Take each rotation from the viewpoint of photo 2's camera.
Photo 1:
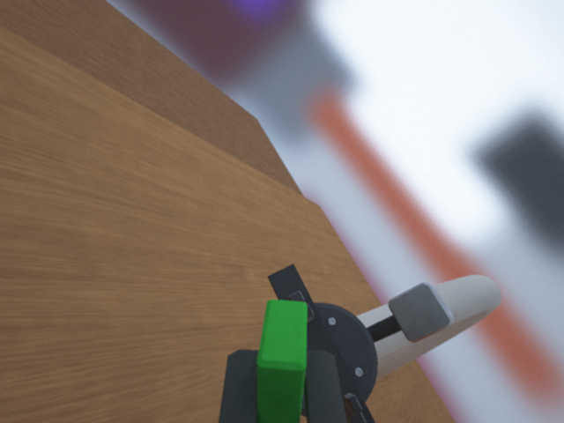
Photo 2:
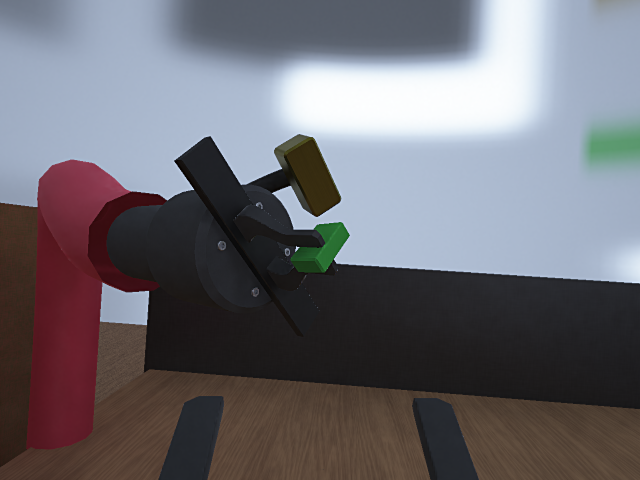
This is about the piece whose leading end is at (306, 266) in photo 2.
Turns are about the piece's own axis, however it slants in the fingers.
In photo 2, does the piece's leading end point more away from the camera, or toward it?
Toward

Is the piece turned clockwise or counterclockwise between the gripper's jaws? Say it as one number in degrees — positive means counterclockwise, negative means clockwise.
5

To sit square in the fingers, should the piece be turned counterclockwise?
No

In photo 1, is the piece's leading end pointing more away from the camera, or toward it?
Away
